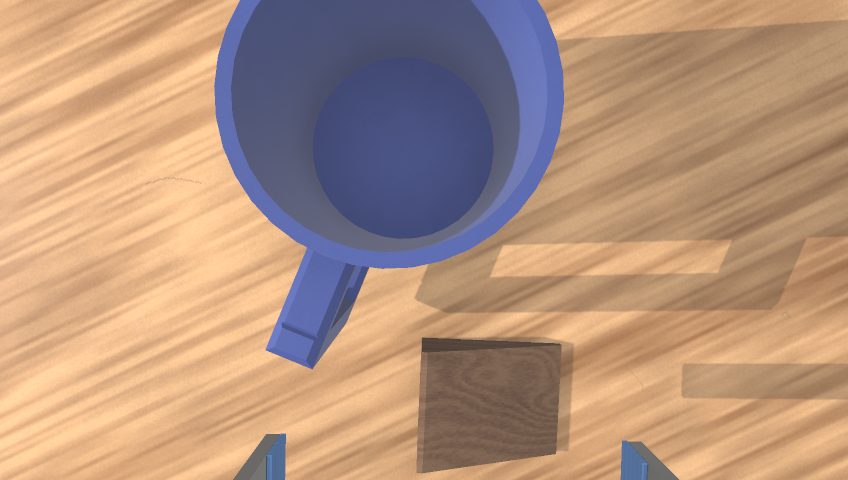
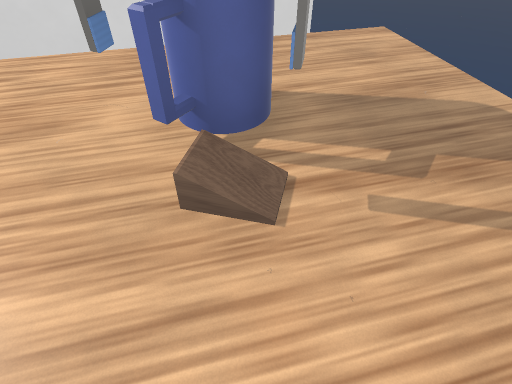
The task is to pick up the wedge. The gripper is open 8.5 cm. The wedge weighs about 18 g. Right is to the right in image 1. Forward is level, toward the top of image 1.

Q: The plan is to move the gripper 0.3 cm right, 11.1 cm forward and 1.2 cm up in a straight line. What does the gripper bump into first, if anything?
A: The mug
